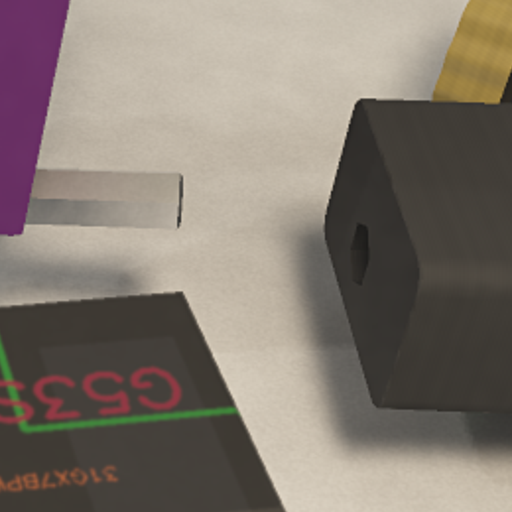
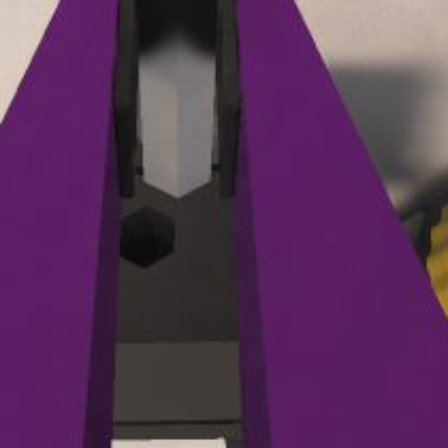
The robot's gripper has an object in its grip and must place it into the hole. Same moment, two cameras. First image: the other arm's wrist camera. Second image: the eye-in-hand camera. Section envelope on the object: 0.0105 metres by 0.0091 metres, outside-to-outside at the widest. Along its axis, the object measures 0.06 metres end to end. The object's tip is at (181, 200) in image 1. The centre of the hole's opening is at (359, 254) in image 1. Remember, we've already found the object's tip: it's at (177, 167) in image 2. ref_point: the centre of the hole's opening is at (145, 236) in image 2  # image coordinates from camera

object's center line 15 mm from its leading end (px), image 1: (89, 197)
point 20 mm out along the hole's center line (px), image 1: (236, 249)
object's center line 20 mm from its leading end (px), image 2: (177, 77)
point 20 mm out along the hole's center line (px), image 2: (129, 176)
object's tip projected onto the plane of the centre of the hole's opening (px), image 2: (194, 255)
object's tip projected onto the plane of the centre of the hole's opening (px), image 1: (355, 207)
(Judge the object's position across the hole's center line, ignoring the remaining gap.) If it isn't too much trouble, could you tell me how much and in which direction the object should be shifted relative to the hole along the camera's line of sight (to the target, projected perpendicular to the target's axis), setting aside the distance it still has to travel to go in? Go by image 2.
5 mm away from the camera
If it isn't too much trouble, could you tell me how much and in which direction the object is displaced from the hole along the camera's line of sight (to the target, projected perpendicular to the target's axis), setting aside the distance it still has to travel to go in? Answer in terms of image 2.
5 mm toward the camera
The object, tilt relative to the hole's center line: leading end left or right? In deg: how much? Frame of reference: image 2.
6 degrees left
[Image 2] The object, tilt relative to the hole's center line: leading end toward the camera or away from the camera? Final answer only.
toward
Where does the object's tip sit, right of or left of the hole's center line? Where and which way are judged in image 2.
right
